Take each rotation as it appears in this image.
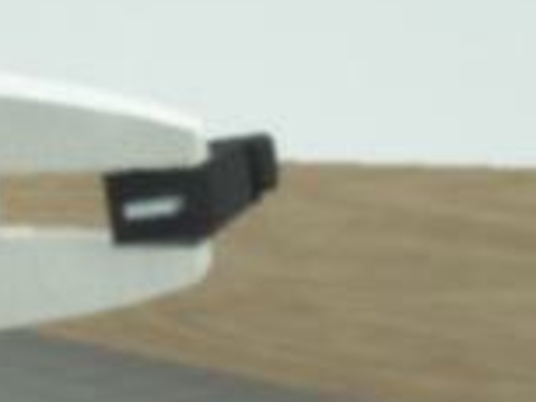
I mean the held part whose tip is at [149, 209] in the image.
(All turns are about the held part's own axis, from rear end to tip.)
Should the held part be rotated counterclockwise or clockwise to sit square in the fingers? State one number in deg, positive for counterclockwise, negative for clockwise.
-7
